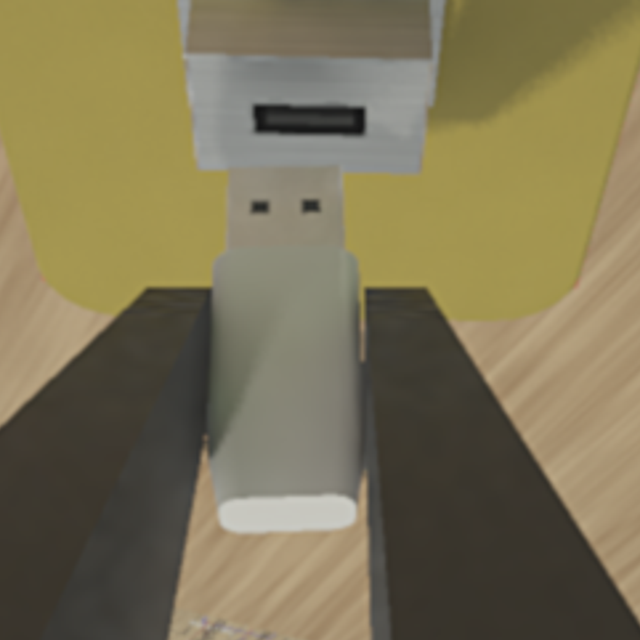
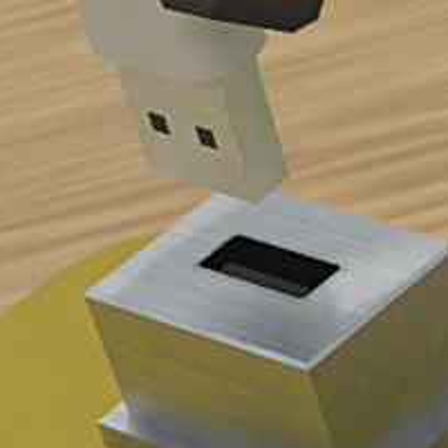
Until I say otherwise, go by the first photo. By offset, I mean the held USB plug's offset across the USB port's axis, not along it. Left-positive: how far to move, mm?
-2 mm
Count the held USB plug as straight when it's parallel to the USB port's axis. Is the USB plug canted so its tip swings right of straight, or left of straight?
Left
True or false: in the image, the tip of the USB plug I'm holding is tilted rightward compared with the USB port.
False
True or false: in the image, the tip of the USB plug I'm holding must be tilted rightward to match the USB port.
True
